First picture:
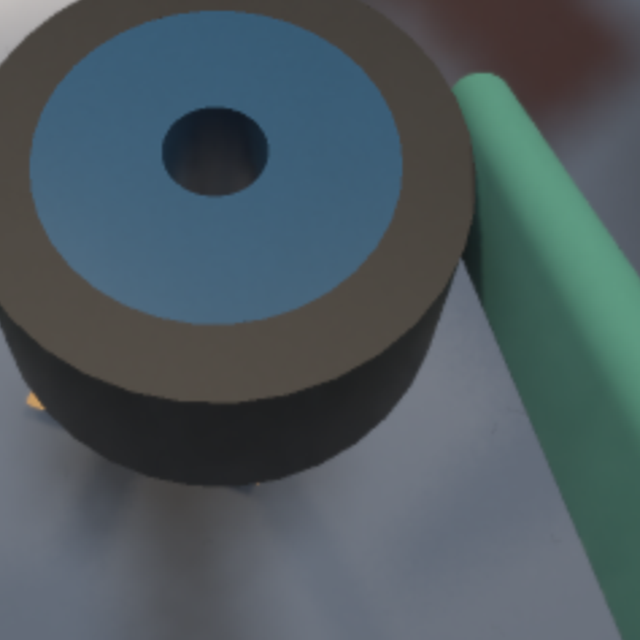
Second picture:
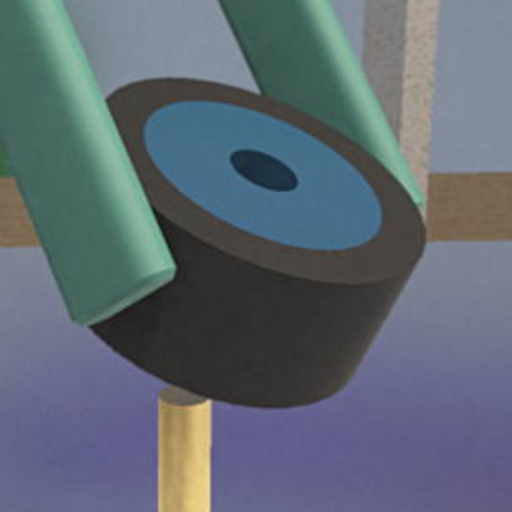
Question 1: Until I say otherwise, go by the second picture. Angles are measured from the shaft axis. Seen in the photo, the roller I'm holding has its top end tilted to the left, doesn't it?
No
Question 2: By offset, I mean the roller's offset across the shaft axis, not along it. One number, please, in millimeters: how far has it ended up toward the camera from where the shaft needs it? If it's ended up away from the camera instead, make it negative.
+9.2 mm
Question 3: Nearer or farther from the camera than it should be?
nearer
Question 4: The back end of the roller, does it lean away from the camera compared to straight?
No
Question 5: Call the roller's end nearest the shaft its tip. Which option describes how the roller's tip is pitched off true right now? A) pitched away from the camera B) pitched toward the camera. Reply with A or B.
A
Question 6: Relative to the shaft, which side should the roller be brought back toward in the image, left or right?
Left
